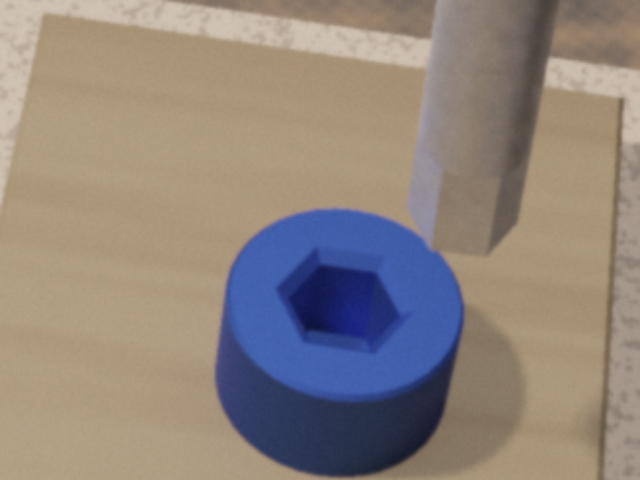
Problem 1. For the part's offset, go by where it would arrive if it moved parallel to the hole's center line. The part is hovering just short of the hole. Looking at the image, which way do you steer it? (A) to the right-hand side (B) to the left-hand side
B
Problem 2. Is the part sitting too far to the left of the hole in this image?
No
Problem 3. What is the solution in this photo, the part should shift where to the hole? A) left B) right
A
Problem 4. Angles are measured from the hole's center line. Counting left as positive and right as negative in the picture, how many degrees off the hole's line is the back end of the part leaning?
2°
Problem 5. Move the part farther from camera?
Yes
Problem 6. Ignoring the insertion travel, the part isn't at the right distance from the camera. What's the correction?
Move it farther from the camera.
